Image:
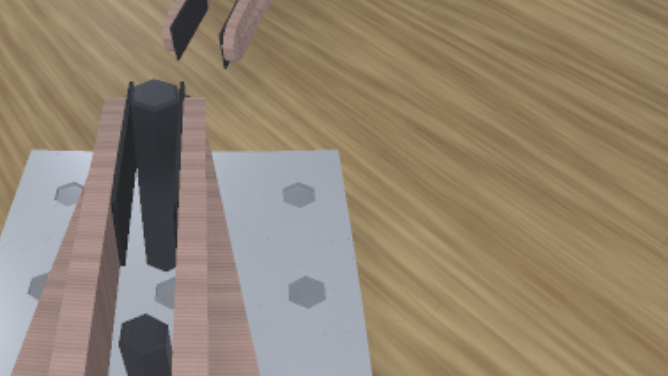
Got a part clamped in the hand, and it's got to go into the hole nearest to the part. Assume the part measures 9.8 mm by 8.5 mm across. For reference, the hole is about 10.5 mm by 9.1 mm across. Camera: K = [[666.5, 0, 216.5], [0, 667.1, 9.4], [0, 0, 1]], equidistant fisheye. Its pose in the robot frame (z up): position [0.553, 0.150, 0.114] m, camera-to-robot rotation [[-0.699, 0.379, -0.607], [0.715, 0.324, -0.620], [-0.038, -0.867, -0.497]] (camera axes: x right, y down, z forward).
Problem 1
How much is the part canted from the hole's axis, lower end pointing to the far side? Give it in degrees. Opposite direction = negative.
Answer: 1
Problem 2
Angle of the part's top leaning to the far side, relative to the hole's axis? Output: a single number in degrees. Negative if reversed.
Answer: -1
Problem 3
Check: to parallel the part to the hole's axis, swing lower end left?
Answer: No
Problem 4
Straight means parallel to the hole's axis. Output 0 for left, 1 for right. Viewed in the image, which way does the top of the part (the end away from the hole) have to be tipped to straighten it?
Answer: 0
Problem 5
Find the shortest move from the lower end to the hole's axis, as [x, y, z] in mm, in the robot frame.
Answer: [-3.3, -3.3, 0.0]
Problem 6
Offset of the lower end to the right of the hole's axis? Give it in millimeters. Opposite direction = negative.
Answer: -0.7
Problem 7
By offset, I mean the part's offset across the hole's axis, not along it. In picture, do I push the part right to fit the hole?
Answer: Yes
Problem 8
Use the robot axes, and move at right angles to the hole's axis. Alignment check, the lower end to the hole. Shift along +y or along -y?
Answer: -y
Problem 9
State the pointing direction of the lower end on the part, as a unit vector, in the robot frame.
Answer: [0.03, -0.03, -1.00]
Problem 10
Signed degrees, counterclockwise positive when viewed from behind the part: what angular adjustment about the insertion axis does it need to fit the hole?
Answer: -7
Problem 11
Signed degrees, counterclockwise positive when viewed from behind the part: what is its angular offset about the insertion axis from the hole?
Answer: +7
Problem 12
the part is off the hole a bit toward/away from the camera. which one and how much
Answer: toward, 4.6 mm
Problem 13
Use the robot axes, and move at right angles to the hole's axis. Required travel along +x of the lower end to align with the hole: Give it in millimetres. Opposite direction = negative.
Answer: -3.3
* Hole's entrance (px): [173, 292]
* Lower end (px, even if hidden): [165, 256]
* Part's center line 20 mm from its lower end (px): [161, 196]
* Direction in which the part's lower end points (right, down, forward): [-0.01, 0.87, 0.50]
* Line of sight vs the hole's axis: 36°
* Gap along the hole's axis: 20.5 mm
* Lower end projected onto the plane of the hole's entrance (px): [173, 307]
